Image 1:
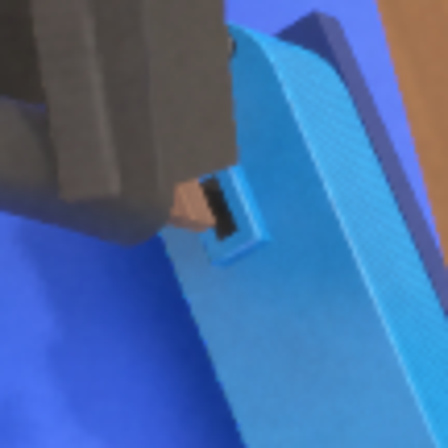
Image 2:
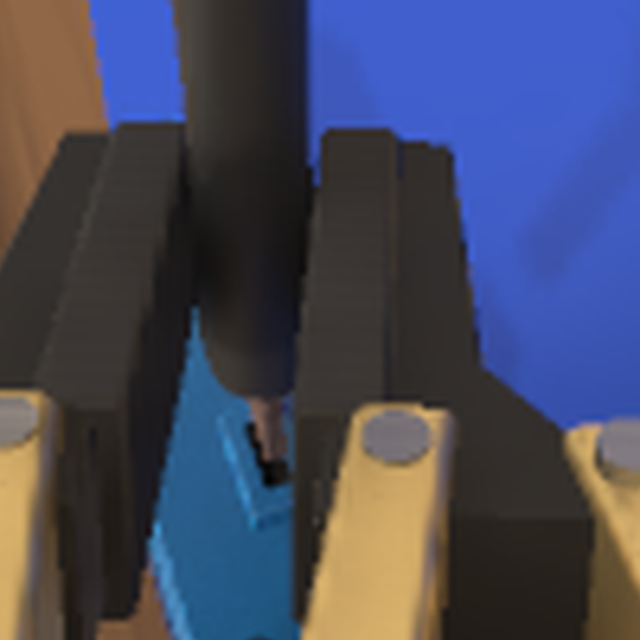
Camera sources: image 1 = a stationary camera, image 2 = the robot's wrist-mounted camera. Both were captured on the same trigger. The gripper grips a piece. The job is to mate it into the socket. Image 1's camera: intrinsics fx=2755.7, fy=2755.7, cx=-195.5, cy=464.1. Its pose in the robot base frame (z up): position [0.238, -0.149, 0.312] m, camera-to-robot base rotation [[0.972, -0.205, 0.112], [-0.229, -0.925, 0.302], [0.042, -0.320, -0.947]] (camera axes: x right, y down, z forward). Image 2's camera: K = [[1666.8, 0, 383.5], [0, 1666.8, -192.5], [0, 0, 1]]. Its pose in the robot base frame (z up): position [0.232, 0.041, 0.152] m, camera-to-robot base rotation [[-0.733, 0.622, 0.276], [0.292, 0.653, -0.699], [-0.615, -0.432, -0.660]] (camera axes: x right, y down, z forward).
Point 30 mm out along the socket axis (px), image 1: [81, 174]
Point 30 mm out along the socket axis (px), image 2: [256, 272]
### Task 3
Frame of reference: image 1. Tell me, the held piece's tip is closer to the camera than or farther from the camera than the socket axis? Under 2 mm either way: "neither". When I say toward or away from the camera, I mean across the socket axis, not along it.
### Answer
neither
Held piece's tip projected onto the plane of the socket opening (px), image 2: [268, 452]
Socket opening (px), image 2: [267, 453]
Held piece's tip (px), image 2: [267, 430]
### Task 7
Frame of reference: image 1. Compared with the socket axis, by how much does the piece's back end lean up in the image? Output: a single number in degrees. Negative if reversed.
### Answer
0
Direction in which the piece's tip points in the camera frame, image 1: [0.60, 0.05, 0.80]
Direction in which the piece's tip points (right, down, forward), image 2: [-0.01, 0.77, 0.63]
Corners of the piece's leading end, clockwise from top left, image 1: [181, 182], [195, 174], [216, 225], [202, 233]
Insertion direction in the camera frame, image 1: [0.60, 0.05, 0.80]
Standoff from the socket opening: 4.1 mm
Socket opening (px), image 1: [217, 208]
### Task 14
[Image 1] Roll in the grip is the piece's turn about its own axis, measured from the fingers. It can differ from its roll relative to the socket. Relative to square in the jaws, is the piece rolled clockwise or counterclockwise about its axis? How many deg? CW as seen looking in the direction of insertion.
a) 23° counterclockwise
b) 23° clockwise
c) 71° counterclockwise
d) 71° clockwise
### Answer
a
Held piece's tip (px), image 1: [199, 204]
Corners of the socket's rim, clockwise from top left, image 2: [242, 425], [270, 415], [293, 481], [265, 491]
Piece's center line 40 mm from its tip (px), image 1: [10, 156]
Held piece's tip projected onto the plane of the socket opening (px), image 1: [216, 208]
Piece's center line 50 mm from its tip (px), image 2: [244, 89]
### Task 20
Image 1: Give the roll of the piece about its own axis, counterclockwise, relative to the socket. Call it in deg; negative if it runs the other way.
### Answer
0
